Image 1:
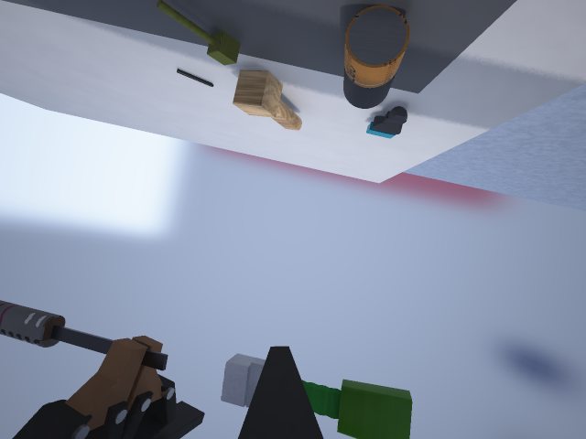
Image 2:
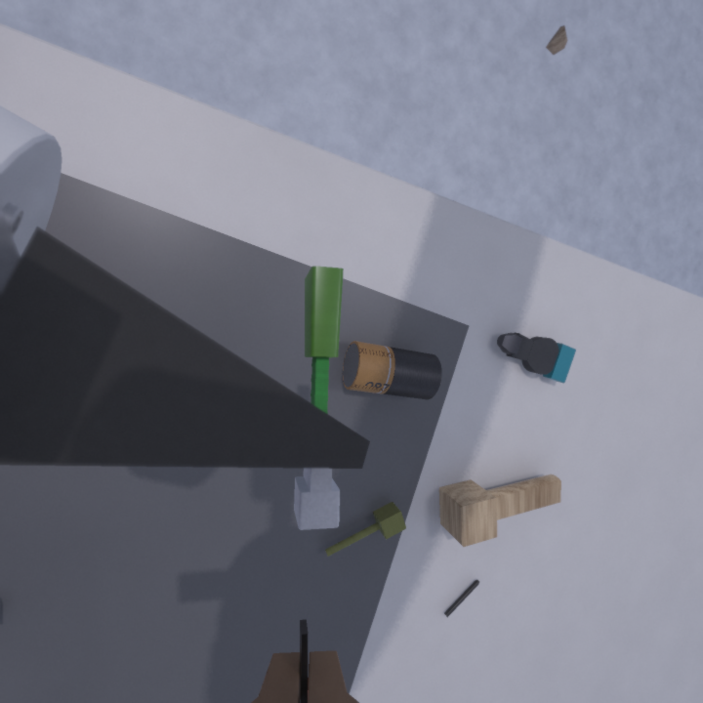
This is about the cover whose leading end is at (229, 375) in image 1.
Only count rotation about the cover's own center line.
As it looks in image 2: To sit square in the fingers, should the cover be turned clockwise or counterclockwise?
Counterclockwise

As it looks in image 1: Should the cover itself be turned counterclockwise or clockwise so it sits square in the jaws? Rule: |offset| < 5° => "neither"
Counterclockwise
